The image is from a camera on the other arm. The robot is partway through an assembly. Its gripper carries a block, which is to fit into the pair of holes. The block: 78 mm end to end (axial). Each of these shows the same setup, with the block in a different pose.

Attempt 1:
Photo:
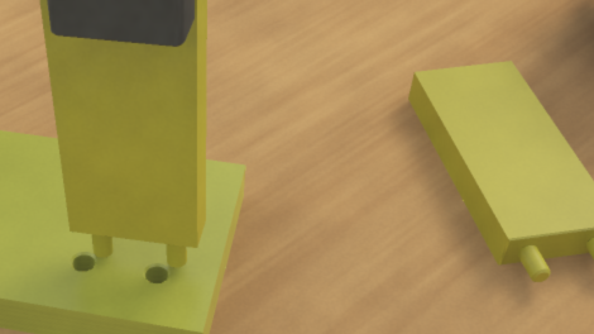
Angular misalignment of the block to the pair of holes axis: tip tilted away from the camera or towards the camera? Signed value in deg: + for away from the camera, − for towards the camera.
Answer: -5
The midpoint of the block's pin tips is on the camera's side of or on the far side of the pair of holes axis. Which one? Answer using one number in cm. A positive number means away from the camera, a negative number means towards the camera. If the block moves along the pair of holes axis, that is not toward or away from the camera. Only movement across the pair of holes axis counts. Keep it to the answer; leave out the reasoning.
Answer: 0.16
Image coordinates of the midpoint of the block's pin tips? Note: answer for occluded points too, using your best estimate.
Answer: (139, 257)
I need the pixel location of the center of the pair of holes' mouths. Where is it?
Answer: (119, 267)

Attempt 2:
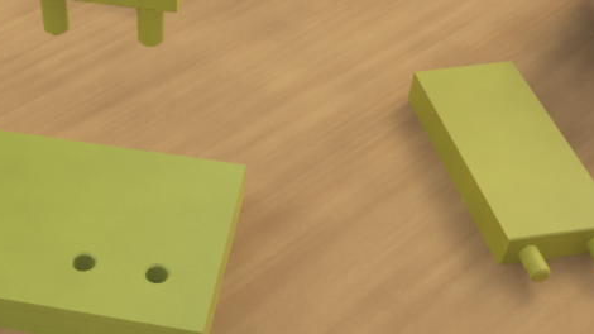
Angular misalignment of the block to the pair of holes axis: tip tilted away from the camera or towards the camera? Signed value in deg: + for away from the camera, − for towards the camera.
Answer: 0
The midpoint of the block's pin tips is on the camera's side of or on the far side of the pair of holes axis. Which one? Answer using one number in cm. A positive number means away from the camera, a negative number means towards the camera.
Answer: -0.01
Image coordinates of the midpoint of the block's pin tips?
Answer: (103, 35)
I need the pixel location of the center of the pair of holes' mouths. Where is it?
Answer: (119, 267)

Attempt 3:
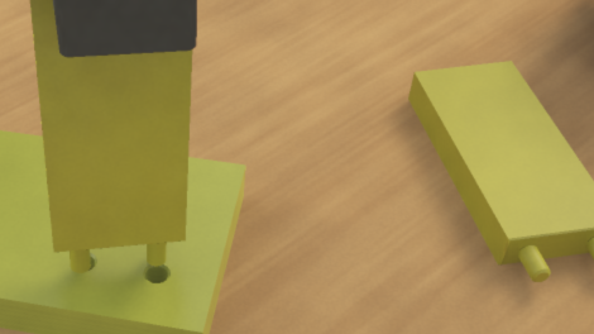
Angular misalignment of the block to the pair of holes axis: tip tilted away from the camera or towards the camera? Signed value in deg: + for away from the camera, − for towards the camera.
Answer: -6
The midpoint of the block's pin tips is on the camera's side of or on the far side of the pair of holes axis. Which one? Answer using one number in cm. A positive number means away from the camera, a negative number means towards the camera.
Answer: 0.00
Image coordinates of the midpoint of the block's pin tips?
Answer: (118, 264)
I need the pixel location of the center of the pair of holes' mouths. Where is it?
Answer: (119, 267)

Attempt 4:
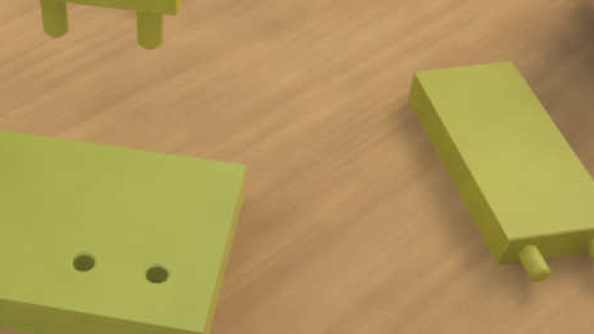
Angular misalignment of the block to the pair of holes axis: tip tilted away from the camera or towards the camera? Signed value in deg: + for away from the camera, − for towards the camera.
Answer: 0
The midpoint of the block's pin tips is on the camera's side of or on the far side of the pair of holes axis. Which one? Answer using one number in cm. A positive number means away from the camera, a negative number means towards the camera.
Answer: 0.00
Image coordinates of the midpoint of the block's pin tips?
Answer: (103, 38)
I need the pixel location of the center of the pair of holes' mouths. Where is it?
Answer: (119, 267)

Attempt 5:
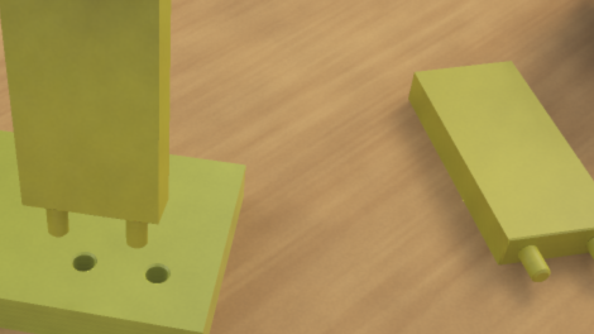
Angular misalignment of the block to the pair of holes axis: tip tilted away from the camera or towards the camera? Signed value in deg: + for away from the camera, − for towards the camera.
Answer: -9
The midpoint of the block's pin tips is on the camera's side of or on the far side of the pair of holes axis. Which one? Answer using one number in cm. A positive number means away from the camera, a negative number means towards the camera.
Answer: -0.46
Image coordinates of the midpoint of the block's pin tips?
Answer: (97, 238)
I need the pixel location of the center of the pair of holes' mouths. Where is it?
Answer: (119, 267)

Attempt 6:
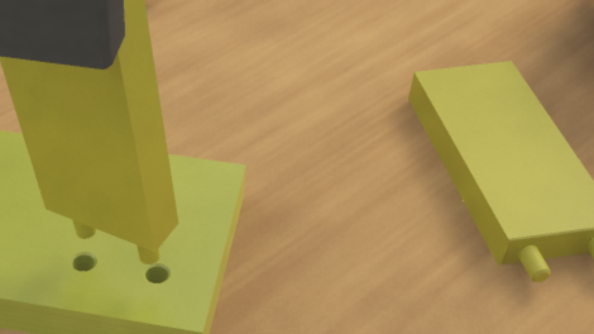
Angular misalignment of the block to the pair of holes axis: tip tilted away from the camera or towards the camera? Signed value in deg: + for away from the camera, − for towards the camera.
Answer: 0
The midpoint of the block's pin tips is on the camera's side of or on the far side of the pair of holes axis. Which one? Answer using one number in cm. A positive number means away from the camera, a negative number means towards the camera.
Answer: 0.00
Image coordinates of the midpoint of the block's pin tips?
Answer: (117, 245)
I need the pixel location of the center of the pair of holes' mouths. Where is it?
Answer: (119, 267)

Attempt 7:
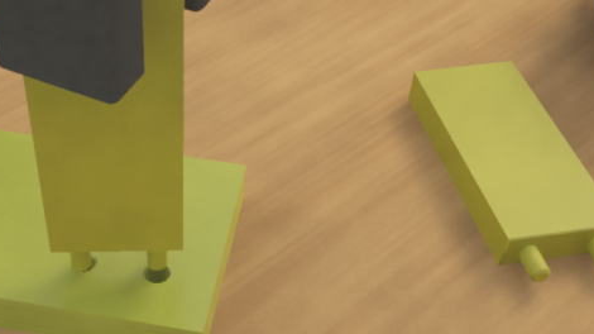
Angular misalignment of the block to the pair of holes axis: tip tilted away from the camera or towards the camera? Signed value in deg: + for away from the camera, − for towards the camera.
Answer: 0
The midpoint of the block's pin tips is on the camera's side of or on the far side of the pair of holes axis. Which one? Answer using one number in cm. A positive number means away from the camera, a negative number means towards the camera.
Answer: 0.01
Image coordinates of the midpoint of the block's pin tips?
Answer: (119, 265)
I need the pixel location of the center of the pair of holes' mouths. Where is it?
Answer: (119, 267)

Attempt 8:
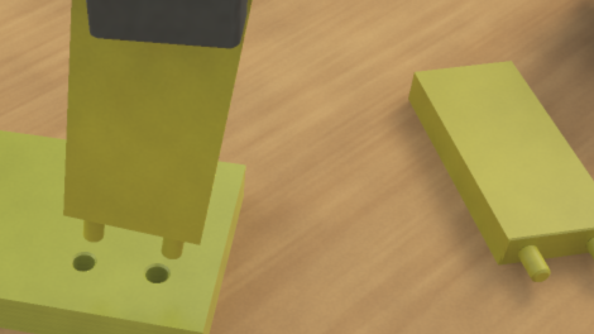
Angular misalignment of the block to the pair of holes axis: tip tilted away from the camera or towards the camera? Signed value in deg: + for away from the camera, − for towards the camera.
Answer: 2
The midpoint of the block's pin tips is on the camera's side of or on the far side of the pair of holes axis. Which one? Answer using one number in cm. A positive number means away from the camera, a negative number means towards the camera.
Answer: -0.43
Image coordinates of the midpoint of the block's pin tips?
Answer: (132, 244)
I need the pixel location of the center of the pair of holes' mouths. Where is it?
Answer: (119, 267)
